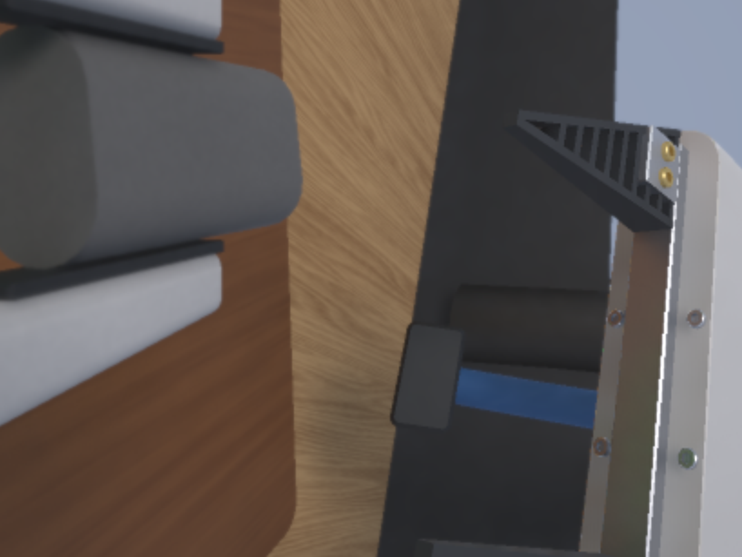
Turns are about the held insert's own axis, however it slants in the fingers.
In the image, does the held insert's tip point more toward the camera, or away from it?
Away
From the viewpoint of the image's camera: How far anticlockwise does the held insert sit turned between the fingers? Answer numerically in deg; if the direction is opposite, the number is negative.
6
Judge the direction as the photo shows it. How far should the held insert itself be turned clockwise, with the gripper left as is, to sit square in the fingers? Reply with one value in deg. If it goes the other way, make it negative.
6
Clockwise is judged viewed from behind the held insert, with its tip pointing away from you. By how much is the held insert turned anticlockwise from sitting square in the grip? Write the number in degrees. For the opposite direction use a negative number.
6
